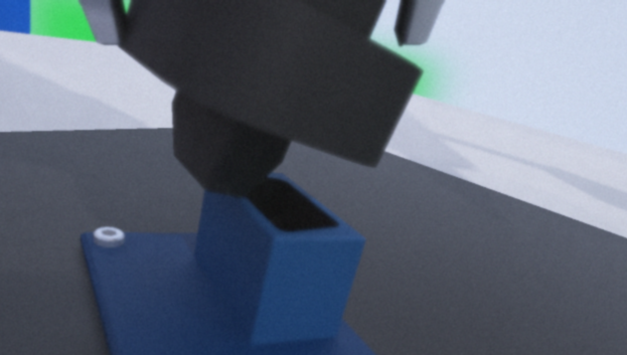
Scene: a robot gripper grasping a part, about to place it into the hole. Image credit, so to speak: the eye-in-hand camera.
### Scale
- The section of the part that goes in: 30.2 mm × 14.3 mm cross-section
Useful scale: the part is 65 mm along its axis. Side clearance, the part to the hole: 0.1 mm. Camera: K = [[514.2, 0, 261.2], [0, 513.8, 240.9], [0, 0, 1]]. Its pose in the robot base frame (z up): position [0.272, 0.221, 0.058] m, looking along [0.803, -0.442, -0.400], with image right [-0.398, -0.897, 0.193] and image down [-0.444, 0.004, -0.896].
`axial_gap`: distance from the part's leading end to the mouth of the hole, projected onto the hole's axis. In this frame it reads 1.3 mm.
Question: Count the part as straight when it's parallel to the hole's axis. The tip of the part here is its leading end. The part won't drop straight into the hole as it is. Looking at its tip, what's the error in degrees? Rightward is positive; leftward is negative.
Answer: -11°
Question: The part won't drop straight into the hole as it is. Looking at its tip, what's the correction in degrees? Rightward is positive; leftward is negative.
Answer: +11°
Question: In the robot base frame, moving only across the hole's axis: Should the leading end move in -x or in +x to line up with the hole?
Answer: -x
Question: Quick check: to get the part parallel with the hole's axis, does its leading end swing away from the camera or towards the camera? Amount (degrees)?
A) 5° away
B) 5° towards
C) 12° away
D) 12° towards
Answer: A
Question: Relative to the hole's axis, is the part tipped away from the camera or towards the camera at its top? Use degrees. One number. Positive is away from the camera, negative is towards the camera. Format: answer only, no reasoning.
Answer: 5
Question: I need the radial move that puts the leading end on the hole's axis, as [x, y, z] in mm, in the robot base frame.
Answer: [-7.7, -12.4, 0.0]
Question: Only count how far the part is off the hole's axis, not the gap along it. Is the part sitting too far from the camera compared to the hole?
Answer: Yes
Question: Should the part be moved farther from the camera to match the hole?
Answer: No
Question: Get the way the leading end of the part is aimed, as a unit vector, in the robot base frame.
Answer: [0.01, 0.21, -0.98]
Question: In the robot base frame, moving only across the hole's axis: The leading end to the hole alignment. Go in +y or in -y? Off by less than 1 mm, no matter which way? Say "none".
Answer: -y
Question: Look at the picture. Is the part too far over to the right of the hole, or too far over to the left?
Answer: left
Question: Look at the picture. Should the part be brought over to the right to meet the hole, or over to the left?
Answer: right
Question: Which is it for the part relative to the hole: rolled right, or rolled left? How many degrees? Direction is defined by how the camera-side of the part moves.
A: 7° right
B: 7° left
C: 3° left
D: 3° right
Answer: D
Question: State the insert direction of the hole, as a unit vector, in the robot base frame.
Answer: [0.00, 0.00, -1.00]
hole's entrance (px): (279, 199)
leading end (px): (209, 176)
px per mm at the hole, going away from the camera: 1.7
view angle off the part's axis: 77°
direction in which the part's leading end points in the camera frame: [-0.38, 0.87, 0.31]
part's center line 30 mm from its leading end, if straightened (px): (235, 14)
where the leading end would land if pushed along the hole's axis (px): (208, 182)
